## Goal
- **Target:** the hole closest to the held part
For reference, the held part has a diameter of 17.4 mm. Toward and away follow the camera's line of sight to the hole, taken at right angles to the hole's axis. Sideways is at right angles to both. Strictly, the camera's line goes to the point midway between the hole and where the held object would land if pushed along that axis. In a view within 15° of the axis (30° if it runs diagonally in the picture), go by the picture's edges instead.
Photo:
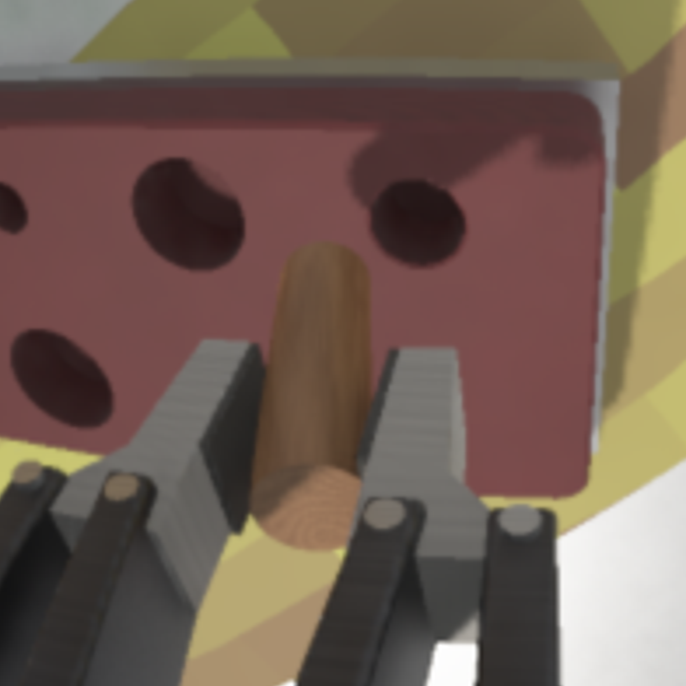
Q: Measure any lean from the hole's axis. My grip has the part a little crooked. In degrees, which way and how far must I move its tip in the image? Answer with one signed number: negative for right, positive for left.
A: -11°
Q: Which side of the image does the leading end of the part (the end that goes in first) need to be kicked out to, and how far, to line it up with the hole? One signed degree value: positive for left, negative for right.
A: -11°
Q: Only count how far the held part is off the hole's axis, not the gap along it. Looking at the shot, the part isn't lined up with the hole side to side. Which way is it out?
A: Left
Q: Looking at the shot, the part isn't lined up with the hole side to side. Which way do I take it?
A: Right
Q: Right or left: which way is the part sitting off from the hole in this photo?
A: left
